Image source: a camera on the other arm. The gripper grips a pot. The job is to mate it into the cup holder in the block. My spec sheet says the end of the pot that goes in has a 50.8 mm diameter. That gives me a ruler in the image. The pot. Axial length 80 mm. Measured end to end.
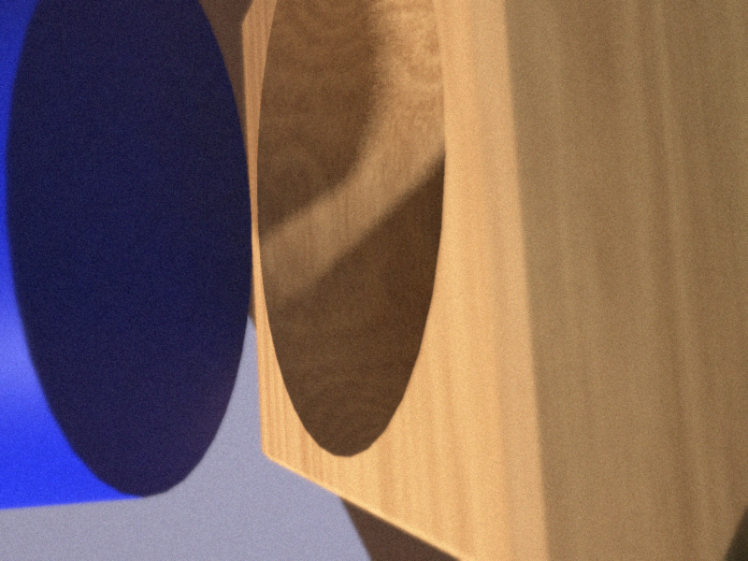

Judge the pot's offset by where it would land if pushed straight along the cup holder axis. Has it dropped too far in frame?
Yes
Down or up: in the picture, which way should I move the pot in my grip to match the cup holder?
up
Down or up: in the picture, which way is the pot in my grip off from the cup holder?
down
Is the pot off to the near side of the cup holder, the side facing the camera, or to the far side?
near
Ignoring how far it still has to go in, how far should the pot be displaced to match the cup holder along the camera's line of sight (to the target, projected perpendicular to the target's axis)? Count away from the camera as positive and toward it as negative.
+3.5 mm
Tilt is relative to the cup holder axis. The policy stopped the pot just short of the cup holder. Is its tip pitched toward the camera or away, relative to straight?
Its tip is pitched toward the camera.
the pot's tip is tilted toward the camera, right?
yes
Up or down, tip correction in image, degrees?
Down 3°
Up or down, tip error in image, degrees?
Up 3°
